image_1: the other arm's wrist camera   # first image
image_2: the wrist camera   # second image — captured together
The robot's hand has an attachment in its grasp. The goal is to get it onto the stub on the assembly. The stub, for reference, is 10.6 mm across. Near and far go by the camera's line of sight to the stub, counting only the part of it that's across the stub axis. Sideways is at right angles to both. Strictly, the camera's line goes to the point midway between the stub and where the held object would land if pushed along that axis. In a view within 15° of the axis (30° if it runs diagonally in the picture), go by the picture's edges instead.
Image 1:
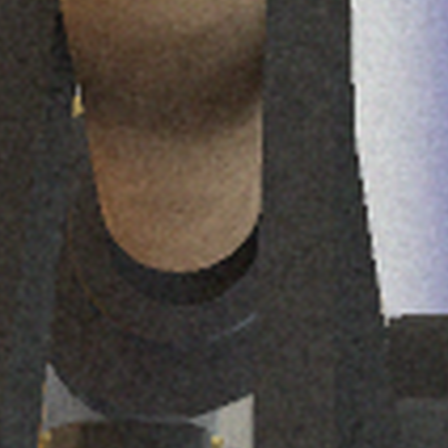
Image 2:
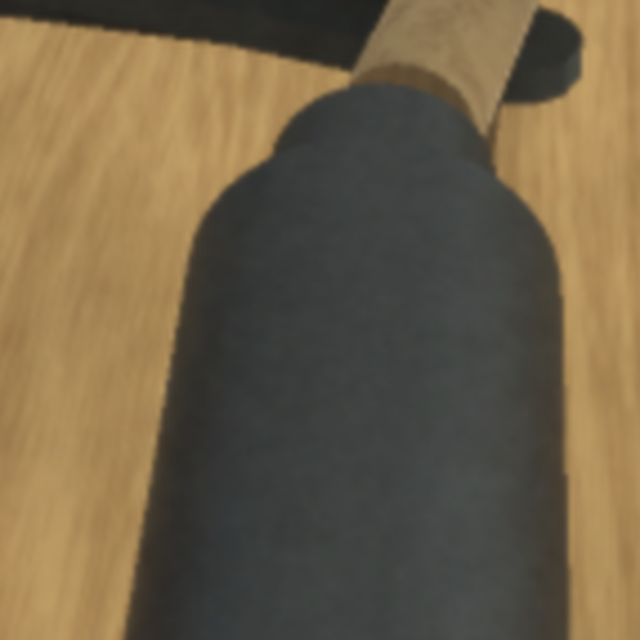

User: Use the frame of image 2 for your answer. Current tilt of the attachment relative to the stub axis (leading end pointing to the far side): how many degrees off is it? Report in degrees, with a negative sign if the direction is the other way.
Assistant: 0

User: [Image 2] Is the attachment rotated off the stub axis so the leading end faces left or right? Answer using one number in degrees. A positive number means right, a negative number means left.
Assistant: -12

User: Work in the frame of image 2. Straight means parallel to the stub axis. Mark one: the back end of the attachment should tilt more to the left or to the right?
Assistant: left

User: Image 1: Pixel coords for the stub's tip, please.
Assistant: (181, 192)

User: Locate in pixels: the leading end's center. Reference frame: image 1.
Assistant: (184, 224)

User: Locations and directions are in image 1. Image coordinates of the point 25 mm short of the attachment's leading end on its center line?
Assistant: (171, 258)

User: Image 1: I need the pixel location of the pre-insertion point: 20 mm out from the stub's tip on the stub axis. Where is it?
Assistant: (188, 277)

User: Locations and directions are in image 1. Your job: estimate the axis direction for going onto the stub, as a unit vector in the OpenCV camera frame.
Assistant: [0.05, -0.50, -0.86]

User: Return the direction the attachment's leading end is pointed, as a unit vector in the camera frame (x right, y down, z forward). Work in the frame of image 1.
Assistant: [0.12, -0.32, -0.94]

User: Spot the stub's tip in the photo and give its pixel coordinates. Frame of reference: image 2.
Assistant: (406, 131)

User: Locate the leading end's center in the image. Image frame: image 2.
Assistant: (383, 179)

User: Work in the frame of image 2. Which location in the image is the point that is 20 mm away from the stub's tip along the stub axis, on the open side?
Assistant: (337, 282)

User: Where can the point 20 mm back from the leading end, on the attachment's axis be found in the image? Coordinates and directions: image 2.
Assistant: (370, 366)

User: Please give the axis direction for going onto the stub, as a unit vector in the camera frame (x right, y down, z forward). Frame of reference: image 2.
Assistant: [0.18, -0.67, 0.72]

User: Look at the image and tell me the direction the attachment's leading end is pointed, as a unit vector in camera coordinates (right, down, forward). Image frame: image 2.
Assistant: [-0.01, -0.74, 0.67]

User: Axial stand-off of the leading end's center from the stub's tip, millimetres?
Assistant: 6.8 mm

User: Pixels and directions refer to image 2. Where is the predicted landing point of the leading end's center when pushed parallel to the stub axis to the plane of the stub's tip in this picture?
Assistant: (405, 131)

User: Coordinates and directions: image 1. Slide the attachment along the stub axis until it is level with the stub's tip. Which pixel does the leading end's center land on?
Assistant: (181, 193)
